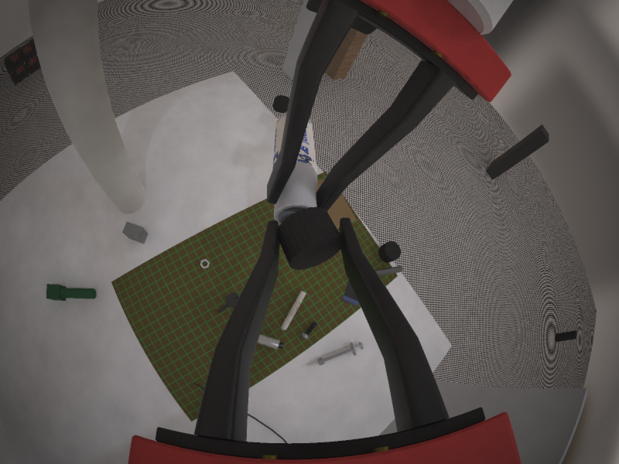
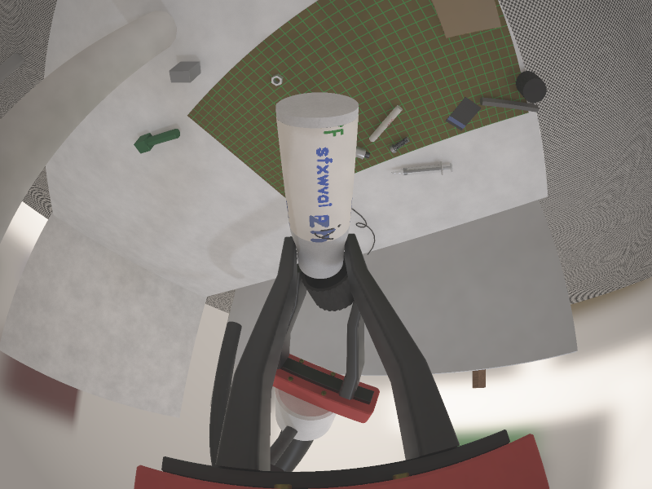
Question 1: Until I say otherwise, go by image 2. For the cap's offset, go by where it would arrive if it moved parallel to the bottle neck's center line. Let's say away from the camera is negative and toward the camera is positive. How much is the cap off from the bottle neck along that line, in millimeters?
+2.5 mm
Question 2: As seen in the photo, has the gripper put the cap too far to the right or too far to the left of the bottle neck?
It has put it too far to the right.
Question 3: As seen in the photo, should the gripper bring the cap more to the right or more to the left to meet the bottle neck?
It should bring it more to the left.
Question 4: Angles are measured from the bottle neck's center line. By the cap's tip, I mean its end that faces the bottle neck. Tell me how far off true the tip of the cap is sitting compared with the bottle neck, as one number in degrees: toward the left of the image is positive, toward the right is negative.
19°
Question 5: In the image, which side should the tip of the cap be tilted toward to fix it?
Right
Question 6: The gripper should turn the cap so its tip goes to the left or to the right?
So the tip goes to the right.
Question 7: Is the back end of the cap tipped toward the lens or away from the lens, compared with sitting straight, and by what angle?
Toward the lens, 8°
